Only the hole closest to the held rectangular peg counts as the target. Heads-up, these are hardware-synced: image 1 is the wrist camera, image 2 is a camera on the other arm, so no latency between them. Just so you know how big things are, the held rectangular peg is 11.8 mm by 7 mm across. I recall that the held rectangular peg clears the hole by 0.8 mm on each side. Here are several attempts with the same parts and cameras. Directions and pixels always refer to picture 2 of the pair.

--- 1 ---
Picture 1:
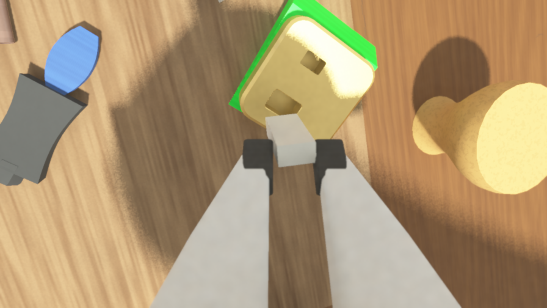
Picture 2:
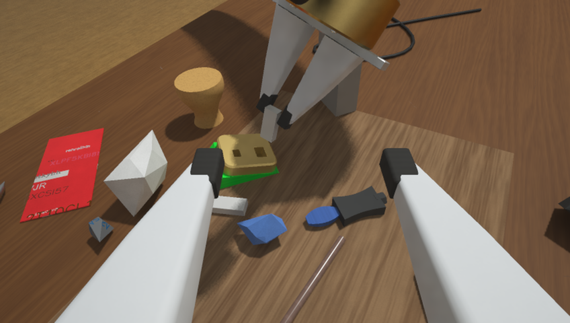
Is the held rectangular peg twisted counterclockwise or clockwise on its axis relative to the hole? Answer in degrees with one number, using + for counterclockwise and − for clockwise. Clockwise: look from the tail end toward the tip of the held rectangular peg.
38
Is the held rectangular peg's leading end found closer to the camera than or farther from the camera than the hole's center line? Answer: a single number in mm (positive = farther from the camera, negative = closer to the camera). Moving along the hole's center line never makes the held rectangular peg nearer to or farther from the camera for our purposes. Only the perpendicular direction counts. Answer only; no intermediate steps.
-0.1

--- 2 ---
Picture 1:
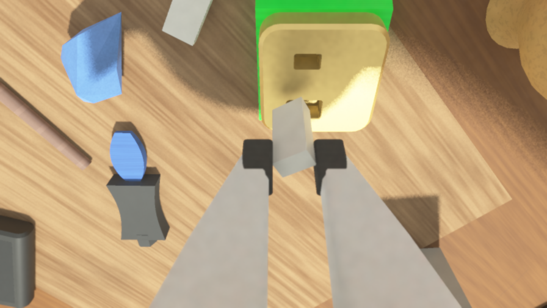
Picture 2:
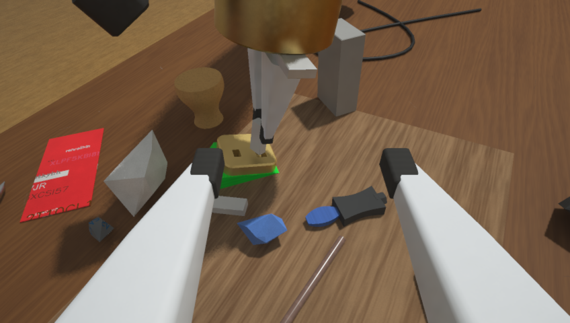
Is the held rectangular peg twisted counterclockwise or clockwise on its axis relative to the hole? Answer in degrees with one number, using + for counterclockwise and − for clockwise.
29
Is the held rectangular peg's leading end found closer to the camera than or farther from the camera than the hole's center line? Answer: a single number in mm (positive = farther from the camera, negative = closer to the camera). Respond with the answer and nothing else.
-6.7
